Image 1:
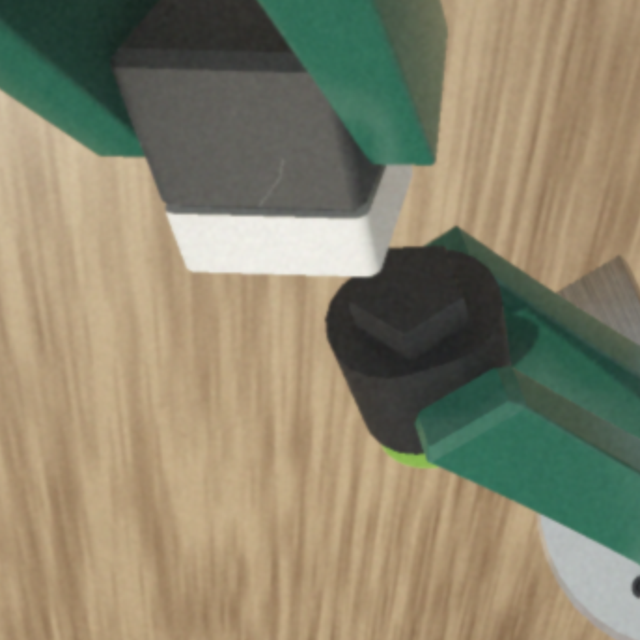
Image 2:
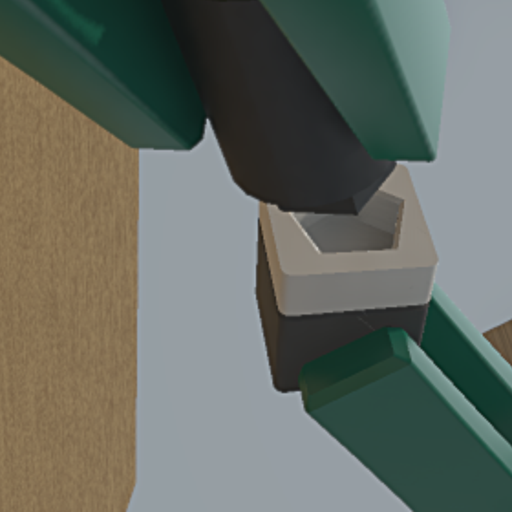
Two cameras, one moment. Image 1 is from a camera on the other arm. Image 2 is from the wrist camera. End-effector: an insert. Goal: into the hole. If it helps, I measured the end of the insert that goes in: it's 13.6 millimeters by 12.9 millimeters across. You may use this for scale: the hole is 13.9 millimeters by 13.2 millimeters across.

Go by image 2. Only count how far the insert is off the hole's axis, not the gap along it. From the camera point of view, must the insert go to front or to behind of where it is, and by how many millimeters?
To behind, 9 mm

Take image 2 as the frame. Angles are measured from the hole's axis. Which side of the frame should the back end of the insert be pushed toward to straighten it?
Right

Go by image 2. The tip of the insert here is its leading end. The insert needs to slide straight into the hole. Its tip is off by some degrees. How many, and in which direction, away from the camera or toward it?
2 degrees, away from the camera.

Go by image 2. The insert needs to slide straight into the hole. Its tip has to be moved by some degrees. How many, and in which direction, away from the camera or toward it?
2 degrees, toward the camera.

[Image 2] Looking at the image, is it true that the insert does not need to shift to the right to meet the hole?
No

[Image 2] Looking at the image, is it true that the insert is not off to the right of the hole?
Yes

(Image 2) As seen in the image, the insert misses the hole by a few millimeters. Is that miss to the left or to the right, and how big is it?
To the left, 2 mm

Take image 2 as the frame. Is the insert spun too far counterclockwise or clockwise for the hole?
Clockwise

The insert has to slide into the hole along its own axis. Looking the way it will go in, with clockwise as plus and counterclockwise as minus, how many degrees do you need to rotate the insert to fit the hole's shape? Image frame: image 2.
-24°
